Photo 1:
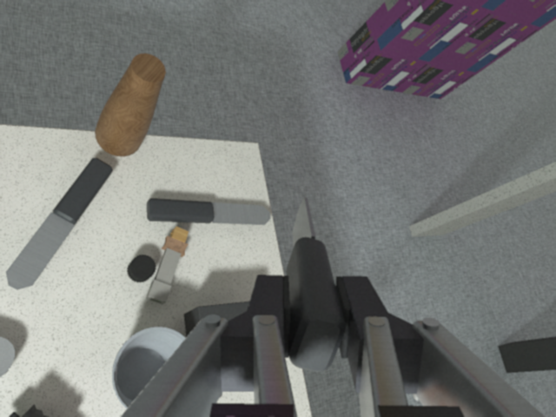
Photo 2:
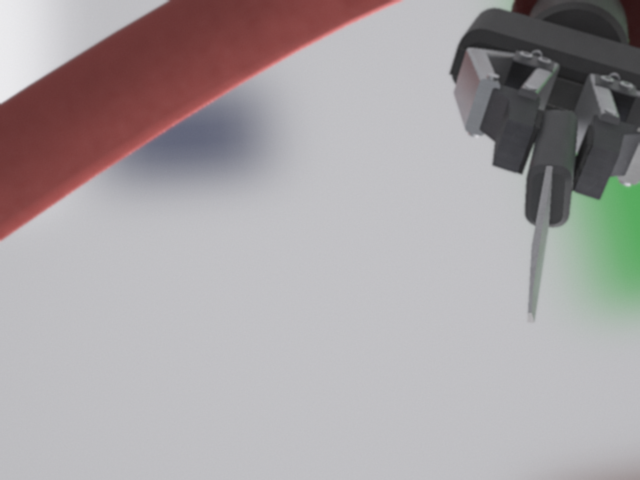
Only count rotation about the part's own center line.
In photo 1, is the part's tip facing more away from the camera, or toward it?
Away
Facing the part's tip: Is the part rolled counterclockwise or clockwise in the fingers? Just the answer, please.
Counterclockwise
